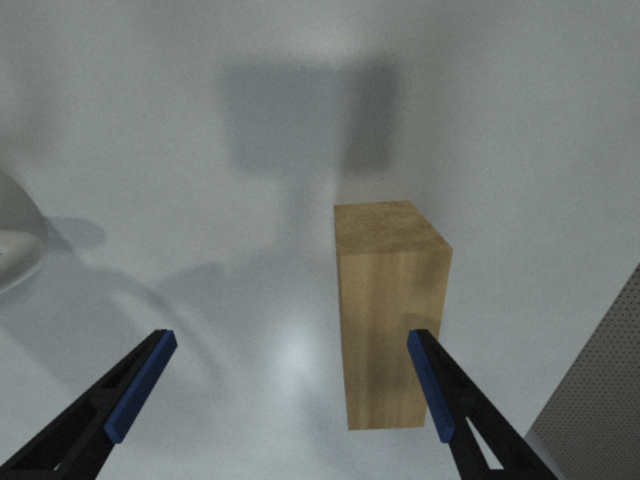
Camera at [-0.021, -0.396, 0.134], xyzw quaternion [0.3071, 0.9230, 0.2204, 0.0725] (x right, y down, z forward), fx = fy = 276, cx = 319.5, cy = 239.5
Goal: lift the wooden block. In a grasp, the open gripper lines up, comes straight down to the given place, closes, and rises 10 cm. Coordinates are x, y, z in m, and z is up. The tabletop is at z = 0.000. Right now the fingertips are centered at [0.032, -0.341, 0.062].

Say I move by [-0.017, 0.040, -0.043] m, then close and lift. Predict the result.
It's held firmly, and lifts cleanly.

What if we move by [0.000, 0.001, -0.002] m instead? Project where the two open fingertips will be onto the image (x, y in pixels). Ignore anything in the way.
[181, 335] and [407, 335]

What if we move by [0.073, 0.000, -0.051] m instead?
[134, 325] and [274, 325]
